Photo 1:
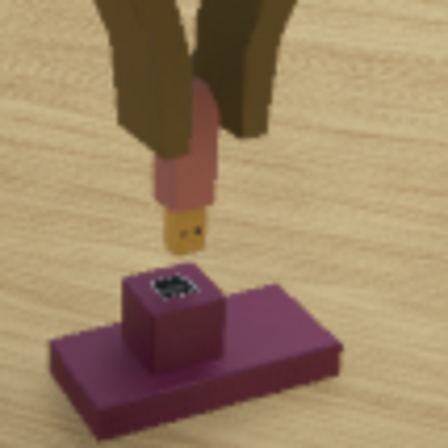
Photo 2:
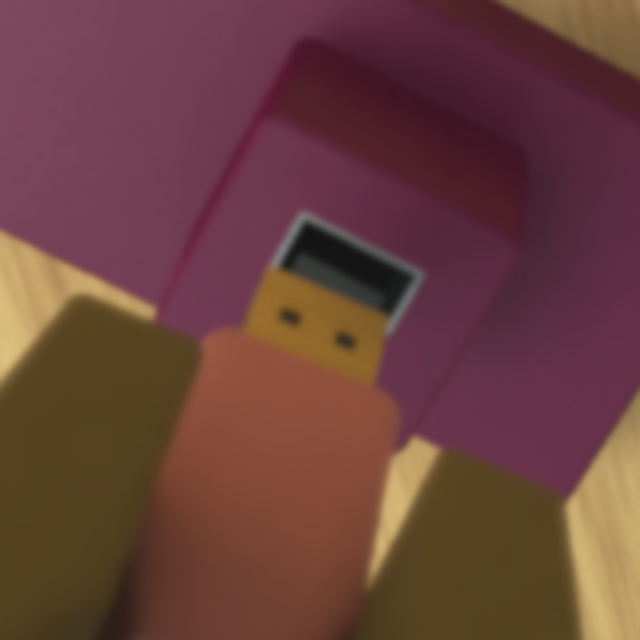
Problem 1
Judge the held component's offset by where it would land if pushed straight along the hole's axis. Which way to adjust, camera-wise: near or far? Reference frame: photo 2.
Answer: Far.

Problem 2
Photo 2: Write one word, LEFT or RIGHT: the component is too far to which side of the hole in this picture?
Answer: LEFT

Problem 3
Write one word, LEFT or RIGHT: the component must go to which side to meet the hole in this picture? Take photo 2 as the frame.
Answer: RIGHT

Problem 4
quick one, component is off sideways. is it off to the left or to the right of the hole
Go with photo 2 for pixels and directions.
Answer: to the left

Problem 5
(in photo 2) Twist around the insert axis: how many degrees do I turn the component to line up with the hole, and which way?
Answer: 4°, clockwise
